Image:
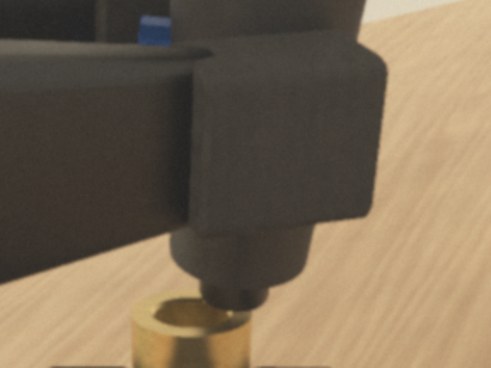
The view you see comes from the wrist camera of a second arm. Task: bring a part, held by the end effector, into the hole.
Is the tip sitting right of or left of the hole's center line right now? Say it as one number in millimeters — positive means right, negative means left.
+4
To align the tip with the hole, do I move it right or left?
left
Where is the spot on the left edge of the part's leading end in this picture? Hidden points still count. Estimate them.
[198, 291]
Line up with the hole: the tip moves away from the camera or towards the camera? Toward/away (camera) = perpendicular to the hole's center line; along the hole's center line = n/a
towards
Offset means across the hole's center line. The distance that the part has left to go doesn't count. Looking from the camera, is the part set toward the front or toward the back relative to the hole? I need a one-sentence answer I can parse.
It is set toward the back.
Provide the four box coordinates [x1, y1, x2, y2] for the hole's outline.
[154, 298, 228, 326]
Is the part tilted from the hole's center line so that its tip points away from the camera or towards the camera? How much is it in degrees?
away, 10.6°
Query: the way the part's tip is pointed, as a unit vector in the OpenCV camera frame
[-0.07, 0.77, 0.63]
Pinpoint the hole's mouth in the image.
[191, 312]
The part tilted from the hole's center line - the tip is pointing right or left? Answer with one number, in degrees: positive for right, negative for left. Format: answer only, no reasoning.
-4.2
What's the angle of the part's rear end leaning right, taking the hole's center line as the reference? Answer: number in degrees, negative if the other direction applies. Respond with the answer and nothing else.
+4.2
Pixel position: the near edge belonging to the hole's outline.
[190, 326]
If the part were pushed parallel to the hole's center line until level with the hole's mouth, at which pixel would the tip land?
[233, 307]
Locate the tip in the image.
[233, 293]
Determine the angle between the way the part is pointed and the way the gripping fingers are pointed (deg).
90.5°
